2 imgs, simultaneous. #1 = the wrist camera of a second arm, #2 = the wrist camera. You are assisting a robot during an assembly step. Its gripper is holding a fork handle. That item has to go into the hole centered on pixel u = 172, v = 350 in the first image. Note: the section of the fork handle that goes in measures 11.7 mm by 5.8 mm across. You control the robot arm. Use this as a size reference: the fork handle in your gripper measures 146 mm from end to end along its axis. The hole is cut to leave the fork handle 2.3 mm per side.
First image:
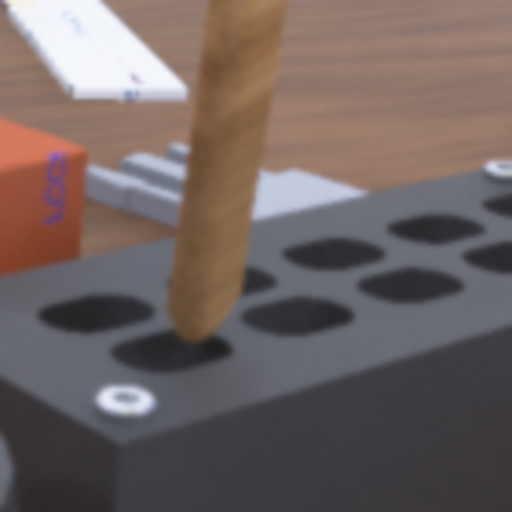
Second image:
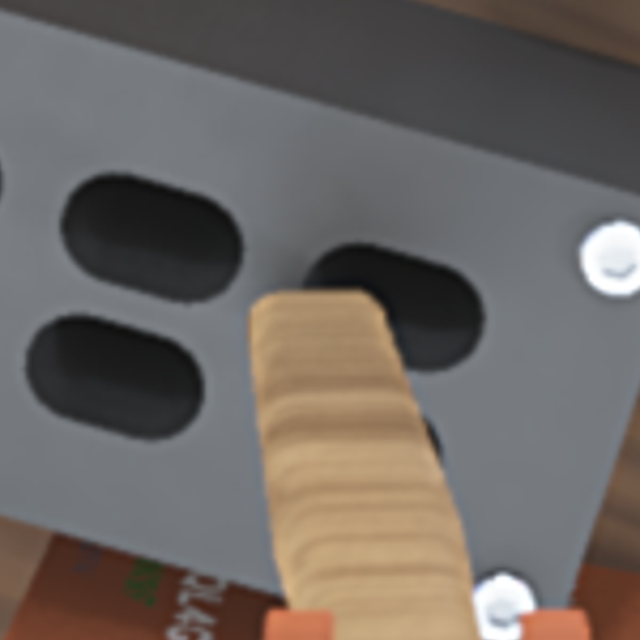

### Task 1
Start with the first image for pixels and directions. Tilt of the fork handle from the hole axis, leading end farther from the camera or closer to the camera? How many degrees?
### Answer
Farther, 12°
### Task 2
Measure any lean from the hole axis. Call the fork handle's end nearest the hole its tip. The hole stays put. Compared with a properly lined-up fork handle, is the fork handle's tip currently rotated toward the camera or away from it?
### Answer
The tip is rotated 12° away from the camera.
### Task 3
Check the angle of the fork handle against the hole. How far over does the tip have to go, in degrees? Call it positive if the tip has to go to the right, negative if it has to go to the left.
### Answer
+2°
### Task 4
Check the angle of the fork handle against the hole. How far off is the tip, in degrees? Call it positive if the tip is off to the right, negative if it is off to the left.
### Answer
-2°
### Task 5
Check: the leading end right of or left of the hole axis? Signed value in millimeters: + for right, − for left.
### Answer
3.0
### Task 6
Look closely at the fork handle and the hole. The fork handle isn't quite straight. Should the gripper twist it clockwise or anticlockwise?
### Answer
clockwise
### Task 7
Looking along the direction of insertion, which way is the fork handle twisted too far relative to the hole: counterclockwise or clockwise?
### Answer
counterclockwise
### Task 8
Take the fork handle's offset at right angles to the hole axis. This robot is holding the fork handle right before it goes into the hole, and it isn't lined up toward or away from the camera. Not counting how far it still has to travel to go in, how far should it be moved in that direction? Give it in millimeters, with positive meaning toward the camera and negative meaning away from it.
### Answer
+6.2 mm
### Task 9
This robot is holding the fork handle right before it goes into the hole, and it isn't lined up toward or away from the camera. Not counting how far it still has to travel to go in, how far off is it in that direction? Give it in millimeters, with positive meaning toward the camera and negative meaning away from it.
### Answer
-6.2 mm
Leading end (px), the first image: (199, 327)
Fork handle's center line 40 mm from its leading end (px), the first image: (244, 29)
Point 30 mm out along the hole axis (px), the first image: (196, 107)
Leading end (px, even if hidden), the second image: (312, 313)
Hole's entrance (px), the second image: (393, 308)
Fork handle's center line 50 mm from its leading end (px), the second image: (362, 516)
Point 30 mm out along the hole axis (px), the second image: (362, 465)
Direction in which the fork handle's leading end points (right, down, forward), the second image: [-0.12, -0.11, 0.99]
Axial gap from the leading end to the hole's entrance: 0.8 mm
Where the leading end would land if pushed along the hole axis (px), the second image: (313, 309)
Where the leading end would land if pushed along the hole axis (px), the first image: (198, 333)
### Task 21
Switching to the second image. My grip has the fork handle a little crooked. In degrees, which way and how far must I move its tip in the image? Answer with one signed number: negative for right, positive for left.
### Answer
-8°
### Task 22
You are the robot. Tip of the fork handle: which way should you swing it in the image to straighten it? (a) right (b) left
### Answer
a
